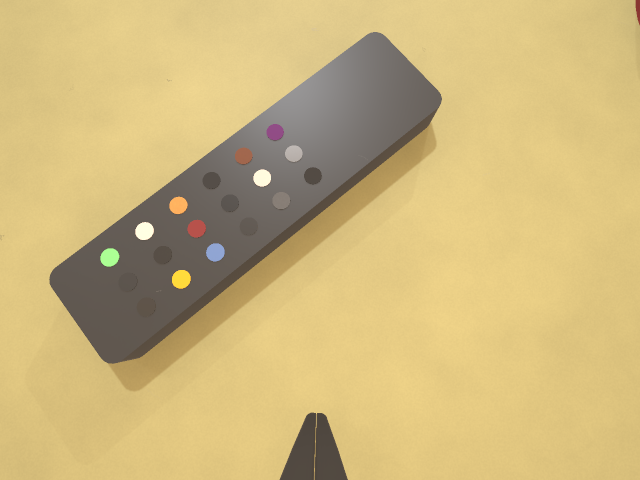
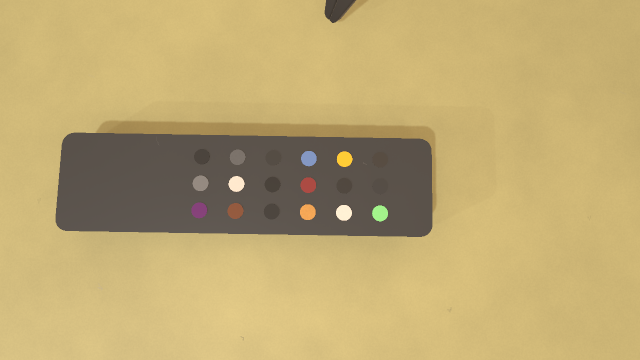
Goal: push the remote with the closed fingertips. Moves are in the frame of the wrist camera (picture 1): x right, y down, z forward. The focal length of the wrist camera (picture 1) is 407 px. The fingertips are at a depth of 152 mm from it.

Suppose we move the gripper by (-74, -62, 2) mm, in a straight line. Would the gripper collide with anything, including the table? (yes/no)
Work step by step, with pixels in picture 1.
Path of the gripper's tip: (316, 417) to (122, 252)
Height above the table: 8 mm to 18 mm
After 61 mm, a finger hits the remote at (183, 309).
Answer: yes

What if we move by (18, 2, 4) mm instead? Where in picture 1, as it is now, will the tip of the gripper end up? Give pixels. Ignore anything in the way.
(364, 418)

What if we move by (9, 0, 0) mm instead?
(341, 417)

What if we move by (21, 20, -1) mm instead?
(372, 474)
